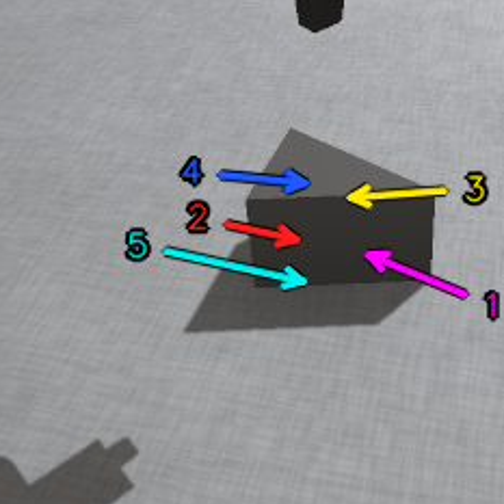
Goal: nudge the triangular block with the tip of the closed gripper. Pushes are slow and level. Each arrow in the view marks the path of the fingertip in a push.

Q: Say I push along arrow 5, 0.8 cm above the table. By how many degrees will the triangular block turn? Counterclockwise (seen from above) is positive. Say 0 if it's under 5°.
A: 41
